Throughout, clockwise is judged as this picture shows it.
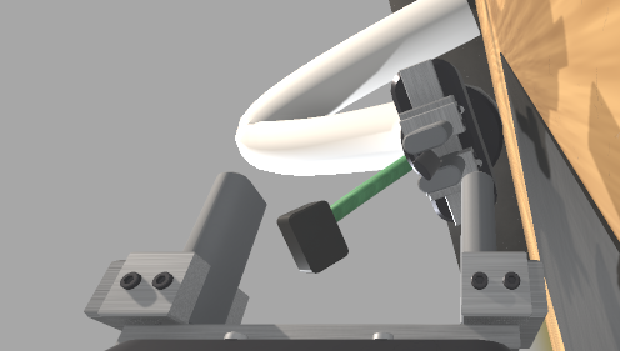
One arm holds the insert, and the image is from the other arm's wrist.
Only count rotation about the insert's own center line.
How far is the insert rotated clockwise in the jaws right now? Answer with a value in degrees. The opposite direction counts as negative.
-22

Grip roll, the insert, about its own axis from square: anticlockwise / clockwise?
anticlockwise
